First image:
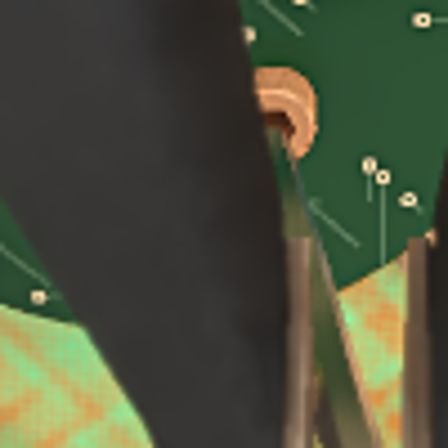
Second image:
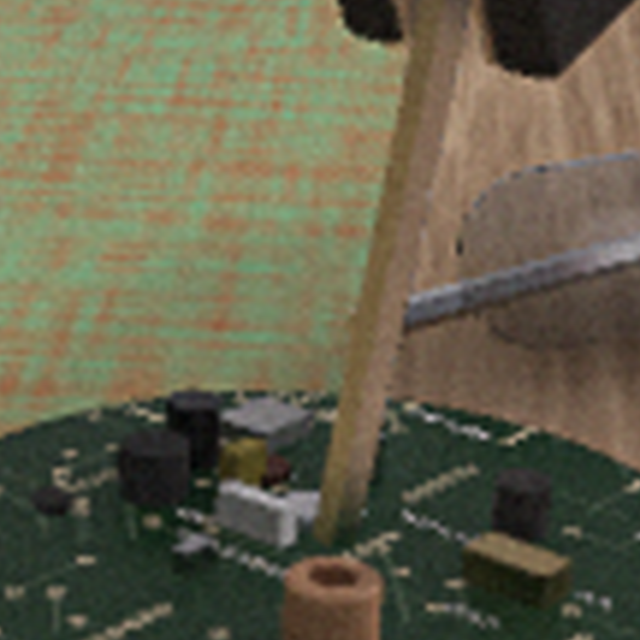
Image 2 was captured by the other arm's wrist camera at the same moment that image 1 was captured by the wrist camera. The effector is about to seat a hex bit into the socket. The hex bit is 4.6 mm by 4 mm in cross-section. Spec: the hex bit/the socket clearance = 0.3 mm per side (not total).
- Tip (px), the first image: (268, 144)
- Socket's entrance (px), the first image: (271, 130)
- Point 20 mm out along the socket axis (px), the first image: (261, 219)
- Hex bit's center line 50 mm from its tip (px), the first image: (344, 420)
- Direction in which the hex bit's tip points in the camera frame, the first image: [-0.21, -0.61, 0.76]
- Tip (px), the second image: (334, 538)
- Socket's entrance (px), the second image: (333, 576)
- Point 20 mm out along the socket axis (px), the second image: (344, 370)
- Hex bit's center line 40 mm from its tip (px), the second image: (420, 124)
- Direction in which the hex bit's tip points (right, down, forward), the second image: [-0.16, 0.84, 0.51]
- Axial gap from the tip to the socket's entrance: 4 mm
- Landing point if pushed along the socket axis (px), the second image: (332, 575)
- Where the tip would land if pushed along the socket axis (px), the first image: (270, 129)
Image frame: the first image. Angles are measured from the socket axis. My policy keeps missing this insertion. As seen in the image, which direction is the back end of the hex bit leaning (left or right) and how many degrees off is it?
Right, 9 degrees
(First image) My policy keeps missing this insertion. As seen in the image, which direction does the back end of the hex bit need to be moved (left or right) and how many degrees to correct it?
Left, 9 degrees
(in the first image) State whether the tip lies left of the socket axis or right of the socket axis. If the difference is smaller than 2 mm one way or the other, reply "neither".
neither
